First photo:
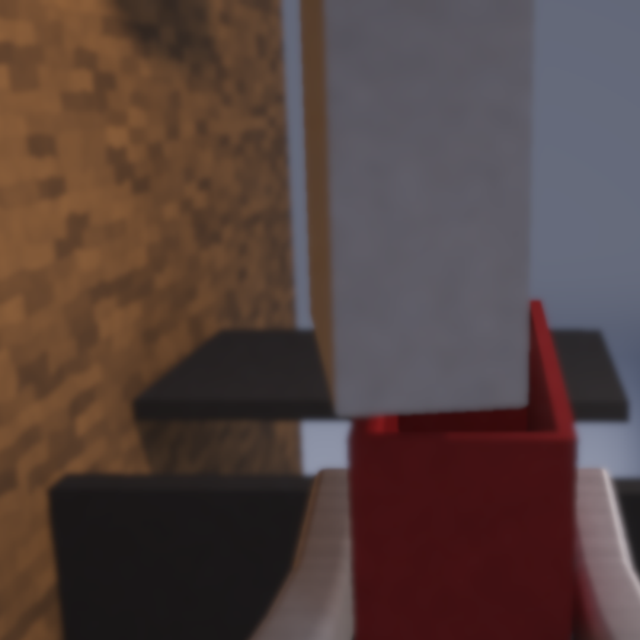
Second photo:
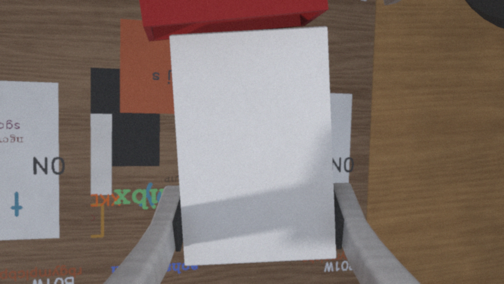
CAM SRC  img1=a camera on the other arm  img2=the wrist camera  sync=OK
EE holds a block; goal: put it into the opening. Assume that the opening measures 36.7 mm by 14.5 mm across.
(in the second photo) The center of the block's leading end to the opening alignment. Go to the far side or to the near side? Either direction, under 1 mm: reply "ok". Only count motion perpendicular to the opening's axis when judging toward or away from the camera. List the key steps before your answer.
The second photo: leading end at (248, 35), opening at (233, 26)
The first photo: leading end at (400, 354), opening at (462, 356)
Let g be the gap along the axis, d the offset away from the second photo's camera, and s the offset to the right in the second photo
s ≈ 3.2 mm
In the second photo it looks 2.6 mm out along the axis: 0.98 g + 0.19 d = 2.6
In the first photo it looks -5.4 mm across the axis (right is positive): -0.98 d + 0.18 s = -5.4
Solving: g = 1.5 mm, d = 6.1 mm
So: Near side
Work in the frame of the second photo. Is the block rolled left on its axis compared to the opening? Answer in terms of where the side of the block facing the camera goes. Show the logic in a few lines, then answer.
Across its leading end, its midline runs from (175, 39) to (322, 31)
Matched to the opening, that would run from (173, 37) to (319, 34)
So it's rolled about 11° left
So: Yes
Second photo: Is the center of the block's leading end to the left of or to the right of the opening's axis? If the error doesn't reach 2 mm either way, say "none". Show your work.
Leading end at (248, 35), opening at (233, 26)
Gap along the axis ≈ 1.5 mm
Pushed straight in, it lands at (247, 29)
Its miss has a component of 13.5 px right
Scale that way ≈ 4.23 px/mm
Offset = 13.5 / 4.23 = 3.2 mm
So: Right
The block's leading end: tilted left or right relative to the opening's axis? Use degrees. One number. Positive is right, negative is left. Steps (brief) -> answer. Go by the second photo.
Leading end at (248, 35)
50 mm back along its center line: (259, 236)
If it were straight, that would be at (273, 234)
The difference has a component of 14.8 px left
At about 3.93 px/mm, that's 14.8 / 3.93 = 3.8 mm
Its back end leans asin(3.8 / 50) = 4° that way, so its leading end points right
So: 4
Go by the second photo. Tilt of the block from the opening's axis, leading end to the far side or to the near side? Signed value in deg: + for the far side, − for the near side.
1
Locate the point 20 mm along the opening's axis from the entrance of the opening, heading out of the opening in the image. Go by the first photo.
(462, 134)
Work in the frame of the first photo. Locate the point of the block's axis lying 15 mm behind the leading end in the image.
(397, 180)
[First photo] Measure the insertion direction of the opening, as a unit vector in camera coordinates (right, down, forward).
[0.00, 0.95, 0.32]
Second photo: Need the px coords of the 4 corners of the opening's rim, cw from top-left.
(150, 27), (320, 11), (301, 25), (154, 39)
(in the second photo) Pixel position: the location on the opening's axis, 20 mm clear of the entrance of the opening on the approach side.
(245, 113)
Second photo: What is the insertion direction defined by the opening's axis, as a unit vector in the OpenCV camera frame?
[-0.13, -0.99, -0.09]
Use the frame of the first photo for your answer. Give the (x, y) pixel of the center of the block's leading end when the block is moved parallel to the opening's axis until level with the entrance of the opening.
(400, 371)
